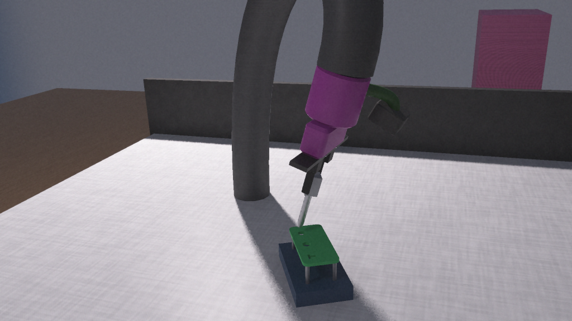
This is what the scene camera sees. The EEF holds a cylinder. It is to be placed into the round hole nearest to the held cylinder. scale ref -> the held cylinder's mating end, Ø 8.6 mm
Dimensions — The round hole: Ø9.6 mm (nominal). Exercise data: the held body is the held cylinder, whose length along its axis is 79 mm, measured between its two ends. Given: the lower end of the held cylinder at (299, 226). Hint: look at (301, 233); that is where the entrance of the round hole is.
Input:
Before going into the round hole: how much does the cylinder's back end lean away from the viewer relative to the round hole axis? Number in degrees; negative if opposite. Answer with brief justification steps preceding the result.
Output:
If it were straight, the cylinder would be seen about 63° from end-on
It's seen about 57° from end-on
Its back end leans 63 - 57 = 6° toward the viewer, so its bottom points away from the viewer
So: -6

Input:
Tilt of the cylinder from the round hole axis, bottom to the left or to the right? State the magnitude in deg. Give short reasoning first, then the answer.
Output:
Bottom at (299, 226)
50 mm back along its center line: (309, 193)
If it were straight, that would be at (298, 190)
The difference has a component of 10.2 px to the right
At about 0.8 px/mm, that's 10.2 / 0.8 = 12.7 mm
Its back end leans asin(12.7 / 50) = 15° that way, so its bottom points to the left
So: 15° left
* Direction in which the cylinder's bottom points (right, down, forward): [-0.23, 0.87, 0.44]
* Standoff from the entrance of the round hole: 8.8 mm
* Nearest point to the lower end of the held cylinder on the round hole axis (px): (301, 227)
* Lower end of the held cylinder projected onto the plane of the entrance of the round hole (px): (299, 232)
